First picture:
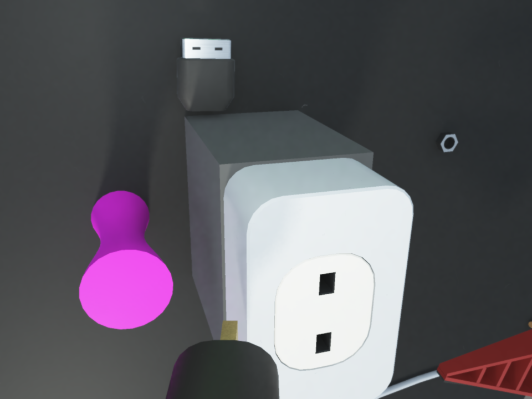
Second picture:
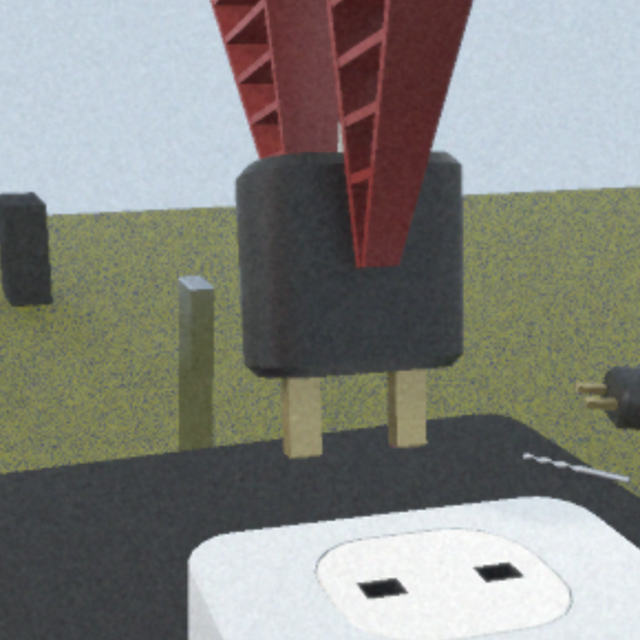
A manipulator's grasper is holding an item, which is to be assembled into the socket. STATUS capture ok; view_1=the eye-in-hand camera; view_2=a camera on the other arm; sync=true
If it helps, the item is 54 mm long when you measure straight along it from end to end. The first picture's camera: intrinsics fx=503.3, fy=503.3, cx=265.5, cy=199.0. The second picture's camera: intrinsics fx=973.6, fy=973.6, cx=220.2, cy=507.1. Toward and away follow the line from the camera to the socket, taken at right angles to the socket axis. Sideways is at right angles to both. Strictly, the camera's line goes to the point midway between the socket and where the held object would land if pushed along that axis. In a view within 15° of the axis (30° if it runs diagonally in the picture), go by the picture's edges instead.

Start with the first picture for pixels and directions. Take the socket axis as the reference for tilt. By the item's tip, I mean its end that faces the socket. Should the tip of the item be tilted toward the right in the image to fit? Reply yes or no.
no

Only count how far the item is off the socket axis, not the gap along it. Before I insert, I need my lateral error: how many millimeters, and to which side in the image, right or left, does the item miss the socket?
31 mm, left

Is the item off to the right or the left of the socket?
It's off to the left.

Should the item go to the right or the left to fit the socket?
It should go to the right.

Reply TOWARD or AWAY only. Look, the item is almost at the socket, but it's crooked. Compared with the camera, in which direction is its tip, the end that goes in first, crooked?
AWAY

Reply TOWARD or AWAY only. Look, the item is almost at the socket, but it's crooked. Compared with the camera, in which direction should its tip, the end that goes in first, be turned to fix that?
TOWARD
